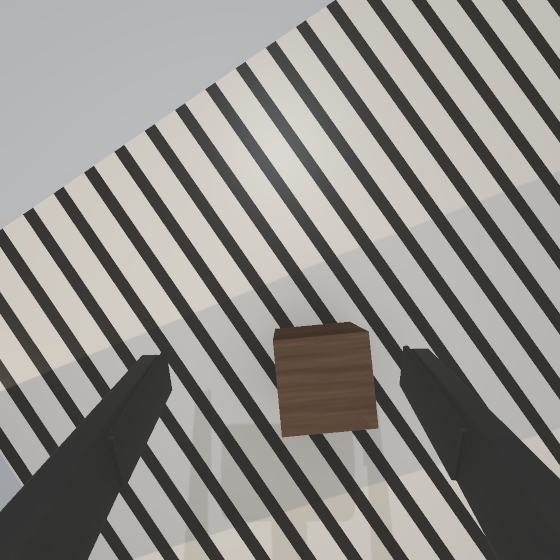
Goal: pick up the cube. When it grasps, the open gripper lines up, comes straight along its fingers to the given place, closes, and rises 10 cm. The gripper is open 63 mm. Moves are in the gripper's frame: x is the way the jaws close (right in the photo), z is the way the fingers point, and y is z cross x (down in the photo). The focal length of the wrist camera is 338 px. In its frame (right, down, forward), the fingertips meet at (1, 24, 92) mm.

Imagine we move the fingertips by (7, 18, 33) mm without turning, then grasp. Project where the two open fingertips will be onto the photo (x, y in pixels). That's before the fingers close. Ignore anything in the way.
(221, 360) and (386, 356)

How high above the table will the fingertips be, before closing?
18 mm

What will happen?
It's held firmly, and lifts cleanly.
